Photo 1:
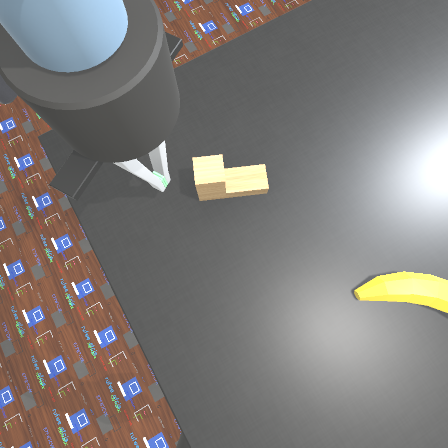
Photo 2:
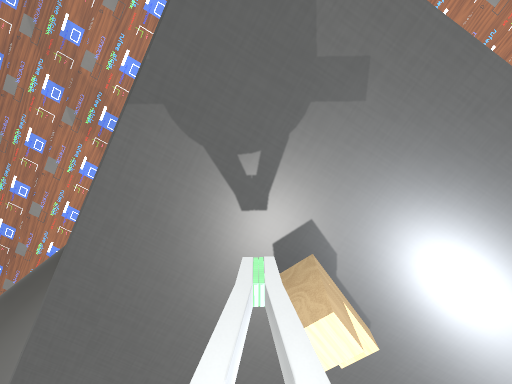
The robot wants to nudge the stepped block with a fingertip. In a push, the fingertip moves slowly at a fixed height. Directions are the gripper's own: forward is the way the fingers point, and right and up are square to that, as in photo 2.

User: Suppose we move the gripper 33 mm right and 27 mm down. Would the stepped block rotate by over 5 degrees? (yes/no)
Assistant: yes

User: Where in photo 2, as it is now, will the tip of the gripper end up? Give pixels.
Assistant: [327, 313]

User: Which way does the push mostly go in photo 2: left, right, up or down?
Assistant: right

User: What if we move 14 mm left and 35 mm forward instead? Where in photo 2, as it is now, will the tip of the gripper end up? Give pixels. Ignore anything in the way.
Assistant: [234, 233]

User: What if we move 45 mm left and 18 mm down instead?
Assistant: [164, 300]

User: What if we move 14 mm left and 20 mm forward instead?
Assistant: [231, 245]

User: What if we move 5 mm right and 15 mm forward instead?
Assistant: [268, 250]
